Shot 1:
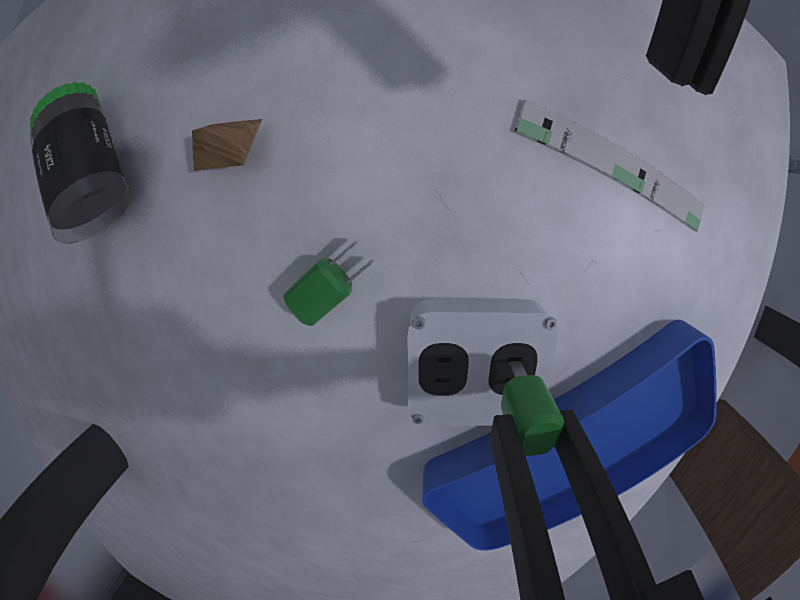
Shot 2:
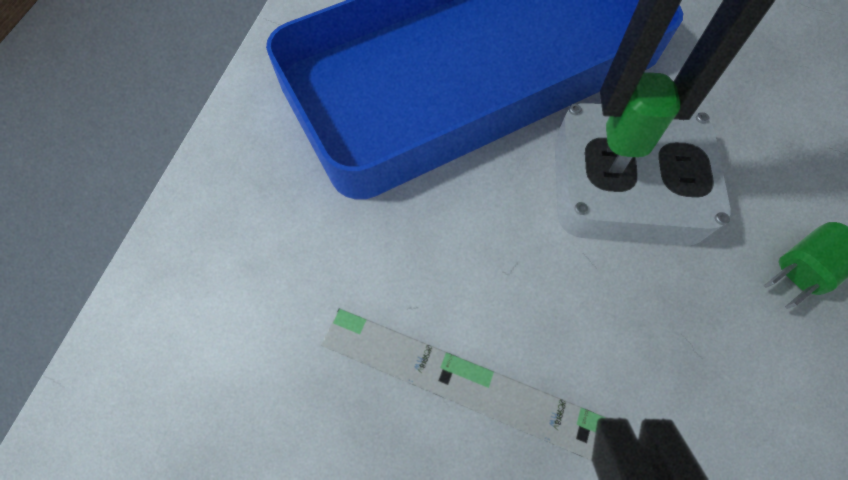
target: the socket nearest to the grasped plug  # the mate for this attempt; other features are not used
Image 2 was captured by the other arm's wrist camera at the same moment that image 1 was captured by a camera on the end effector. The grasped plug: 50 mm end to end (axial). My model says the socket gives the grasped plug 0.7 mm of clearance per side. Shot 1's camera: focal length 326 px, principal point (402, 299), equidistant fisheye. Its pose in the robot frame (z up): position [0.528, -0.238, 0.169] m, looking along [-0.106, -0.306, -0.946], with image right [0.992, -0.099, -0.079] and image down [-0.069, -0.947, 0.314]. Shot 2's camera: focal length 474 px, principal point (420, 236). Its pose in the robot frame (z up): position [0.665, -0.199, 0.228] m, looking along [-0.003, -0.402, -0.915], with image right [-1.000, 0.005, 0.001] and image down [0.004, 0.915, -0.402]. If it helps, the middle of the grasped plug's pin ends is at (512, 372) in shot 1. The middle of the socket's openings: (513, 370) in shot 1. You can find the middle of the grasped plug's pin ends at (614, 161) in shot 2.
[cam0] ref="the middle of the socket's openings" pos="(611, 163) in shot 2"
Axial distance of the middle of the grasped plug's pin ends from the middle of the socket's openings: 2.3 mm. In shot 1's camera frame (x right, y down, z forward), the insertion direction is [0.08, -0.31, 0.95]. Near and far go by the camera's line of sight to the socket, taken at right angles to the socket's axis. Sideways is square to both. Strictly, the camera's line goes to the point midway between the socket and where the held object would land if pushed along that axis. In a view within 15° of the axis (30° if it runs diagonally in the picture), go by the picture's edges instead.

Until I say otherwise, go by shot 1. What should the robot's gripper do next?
Swing the grasped plug's tail end 3.4 degrees toward the camera, pivoting on its tip. Move the grasped plug 0.7 mm right. Then push it straight in.
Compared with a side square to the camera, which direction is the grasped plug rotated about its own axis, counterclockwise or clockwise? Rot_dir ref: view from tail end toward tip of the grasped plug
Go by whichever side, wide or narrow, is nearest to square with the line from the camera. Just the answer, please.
Clockwise
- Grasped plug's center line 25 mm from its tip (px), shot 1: (525, 402)
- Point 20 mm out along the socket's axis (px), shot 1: (522, 391)
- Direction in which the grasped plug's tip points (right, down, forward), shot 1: [0.05, -0.36, 0.93]
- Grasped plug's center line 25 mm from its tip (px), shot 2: (632, 129)
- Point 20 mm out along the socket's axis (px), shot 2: (626, 140)
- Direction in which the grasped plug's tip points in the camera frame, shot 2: [0.02, 0.45, 0.89]
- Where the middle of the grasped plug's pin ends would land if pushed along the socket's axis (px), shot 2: (612, 164)
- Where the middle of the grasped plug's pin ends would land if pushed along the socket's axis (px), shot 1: (511, 370)
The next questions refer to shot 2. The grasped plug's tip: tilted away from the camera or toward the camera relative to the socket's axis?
Toward
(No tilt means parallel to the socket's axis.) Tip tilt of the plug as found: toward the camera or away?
As found, the tip is tilted 1.6° toward the camera.
